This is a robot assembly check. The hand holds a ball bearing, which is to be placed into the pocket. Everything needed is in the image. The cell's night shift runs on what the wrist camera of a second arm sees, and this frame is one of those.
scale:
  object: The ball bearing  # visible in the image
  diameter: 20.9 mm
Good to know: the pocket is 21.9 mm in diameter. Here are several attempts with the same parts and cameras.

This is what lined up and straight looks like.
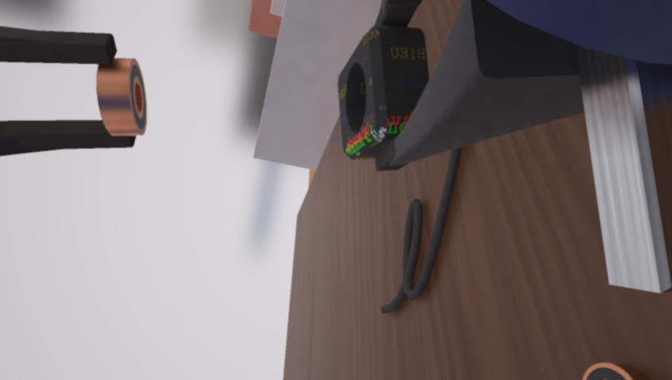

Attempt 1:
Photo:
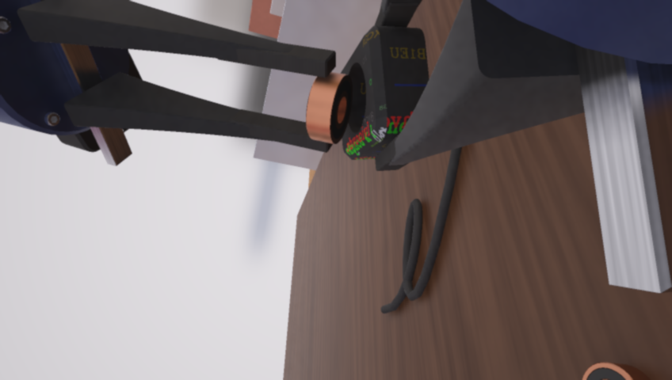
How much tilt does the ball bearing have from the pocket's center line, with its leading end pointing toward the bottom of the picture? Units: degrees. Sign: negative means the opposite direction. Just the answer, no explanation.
+10
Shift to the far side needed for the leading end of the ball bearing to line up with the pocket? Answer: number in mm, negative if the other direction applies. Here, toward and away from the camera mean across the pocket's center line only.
+6
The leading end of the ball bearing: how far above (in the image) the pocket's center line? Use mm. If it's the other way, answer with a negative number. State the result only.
-4
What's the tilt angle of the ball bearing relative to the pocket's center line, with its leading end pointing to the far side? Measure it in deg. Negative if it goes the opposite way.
-32
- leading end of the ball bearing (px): (341, 110)
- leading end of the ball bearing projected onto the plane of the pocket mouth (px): (360, 110)

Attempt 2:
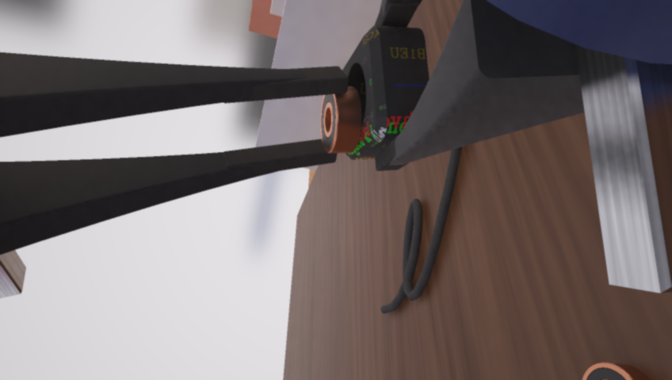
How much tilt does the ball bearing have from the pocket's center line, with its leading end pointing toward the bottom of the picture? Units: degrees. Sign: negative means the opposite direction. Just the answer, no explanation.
+2
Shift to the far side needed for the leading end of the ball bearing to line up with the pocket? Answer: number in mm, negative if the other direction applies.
0
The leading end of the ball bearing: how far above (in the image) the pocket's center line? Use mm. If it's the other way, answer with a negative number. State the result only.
-7
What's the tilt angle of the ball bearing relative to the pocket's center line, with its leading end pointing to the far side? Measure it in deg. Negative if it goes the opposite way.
+1
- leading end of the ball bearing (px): (350, 120)
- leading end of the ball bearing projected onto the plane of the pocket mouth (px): (354, 120)

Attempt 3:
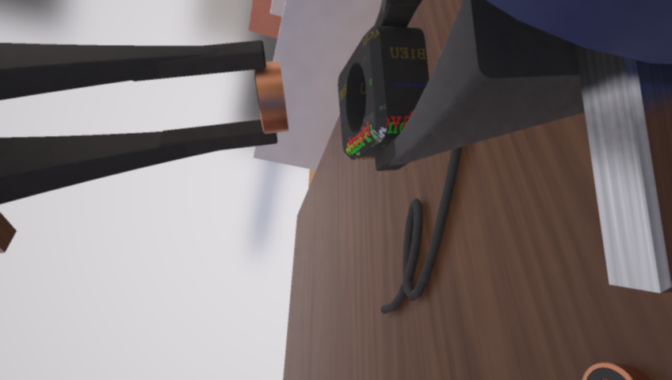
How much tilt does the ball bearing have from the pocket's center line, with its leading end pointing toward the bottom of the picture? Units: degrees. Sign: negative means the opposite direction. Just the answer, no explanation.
-6
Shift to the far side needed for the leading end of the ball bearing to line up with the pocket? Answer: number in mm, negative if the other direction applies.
0
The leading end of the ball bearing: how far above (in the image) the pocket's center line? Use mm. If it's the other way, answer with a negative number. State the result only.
0
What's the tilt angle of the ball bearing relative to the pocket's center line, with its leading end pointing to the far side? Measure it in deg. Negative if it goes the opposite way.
-6
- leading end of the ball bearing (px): (284, 96)
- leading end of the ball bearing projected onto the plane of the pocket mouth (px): (355, 97)
